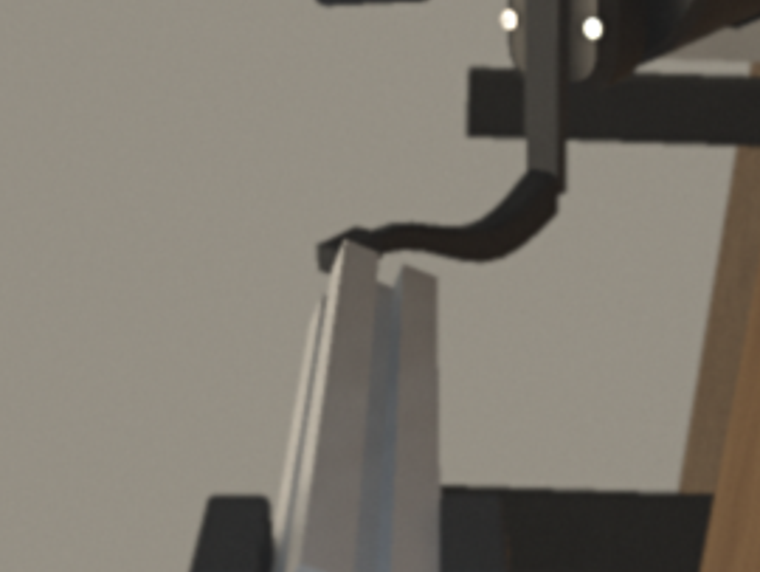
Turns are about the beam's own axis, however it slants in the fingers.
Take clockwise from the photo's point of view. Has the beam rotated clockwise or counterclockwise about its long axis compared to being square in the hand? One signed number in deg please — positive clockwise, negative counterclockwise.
23
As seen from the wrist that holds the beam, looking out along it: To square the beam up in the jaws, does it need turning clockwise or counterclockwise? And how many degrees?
23° counterclockwise
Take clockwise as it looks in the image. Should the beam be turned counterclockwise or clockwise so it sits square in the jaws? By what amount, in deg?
23° counterclockwise
